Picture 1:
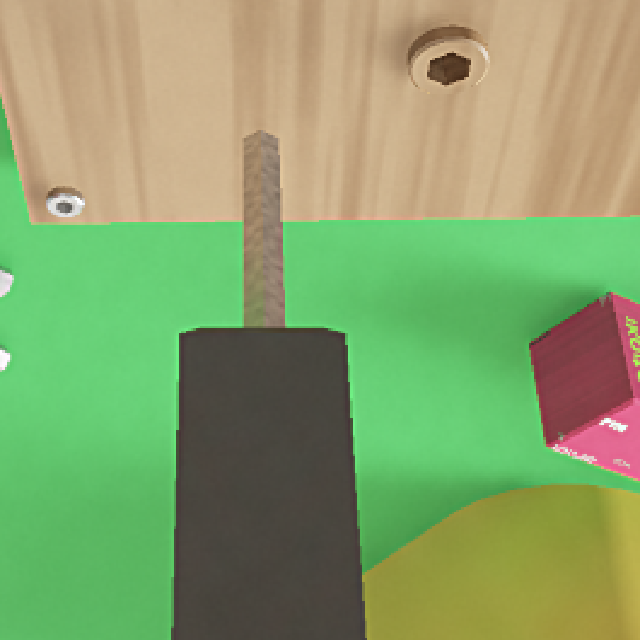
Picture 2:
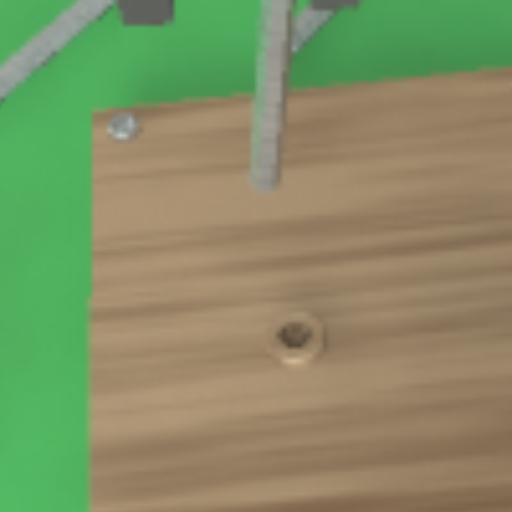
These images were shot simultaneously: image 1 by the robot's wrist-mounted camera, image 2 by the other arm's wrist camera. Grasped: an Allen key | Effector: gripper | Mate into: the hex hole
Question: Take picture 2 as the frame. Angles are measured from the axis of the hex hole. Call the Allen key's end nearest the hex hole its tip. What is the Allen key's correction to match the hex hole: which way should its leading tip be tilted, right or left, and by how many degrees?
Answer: Right, 11 degrees
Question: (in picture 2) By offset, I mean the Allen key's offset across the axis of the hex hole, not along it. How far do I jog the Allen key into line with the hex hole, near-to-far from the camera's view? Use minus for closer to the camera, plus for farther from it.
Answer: -23 mm
